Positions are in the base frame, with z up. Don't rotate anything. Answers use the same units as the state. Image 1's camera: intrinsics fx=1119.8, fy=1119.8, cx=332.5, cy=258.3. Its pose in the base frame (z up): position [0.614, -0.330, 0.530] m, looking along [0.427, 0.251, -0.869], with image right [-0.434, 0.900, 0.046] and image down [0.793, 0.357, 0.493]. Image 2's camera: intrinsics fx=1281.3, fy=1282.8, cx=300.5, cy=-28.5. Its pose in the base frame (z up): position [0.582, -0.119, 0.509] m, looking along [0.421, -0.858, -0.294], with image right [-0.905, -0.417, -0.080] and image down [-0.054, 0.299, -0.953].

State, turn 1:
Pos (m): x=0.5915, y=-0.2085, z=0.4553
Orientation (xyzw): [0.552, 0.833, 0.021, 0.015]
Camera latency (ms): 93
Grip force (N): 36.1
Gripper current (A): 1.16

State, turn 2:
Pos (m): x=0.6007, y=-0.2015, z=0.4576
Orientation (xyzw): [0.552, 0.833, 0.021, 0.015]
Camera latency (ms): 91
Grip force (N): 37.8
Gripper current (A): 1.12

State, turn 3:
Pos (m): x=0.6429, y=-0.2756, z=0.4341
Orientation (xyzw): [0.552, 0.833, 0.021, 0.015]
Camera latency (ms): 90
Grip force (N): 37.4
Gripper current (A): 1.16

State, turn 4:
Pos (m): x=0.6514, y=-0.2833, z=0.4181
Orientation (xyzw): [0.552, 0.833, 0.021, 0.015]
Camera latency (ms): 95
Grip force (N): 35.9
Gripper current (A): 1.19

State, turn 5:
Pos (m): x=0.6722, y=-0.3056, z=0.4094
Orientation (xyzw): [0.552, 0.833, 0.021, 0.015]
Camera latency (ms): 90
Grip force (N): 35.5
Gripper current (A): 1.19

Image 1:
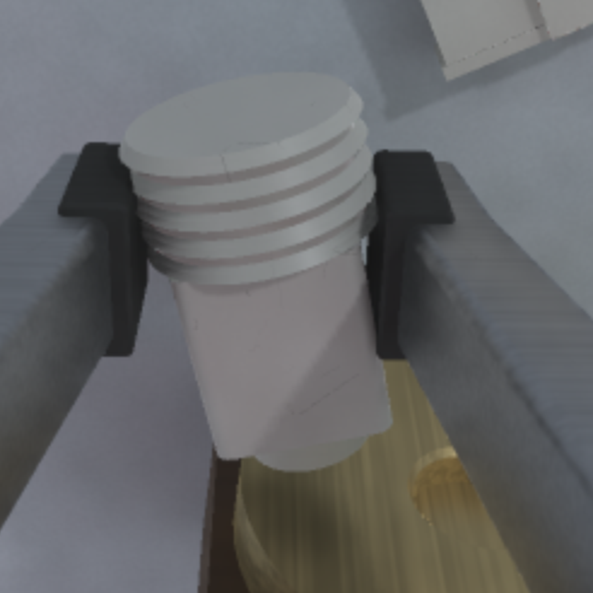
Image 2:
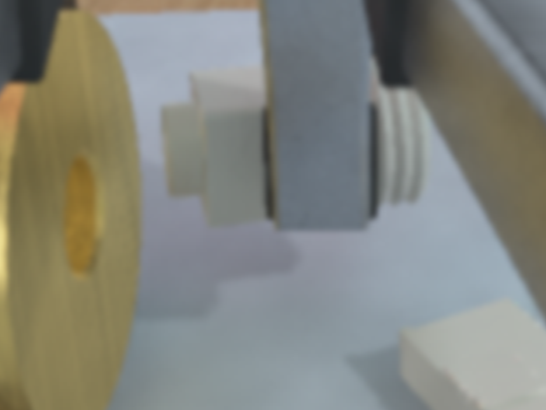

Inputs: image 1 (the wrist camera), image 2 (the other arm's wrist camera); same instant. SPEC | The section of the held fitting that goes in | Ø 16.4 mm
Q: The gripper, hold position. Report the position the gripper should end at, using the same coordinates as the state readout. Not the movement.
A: x=0.6722, y=-0.3056, z=0.4094

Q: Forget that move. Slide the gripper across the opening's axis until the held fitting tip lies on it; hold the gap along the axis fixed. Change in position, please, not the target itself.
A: x=-0.0071, y=0.0227, z=0.0007

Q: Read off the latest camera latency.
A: 90 ms
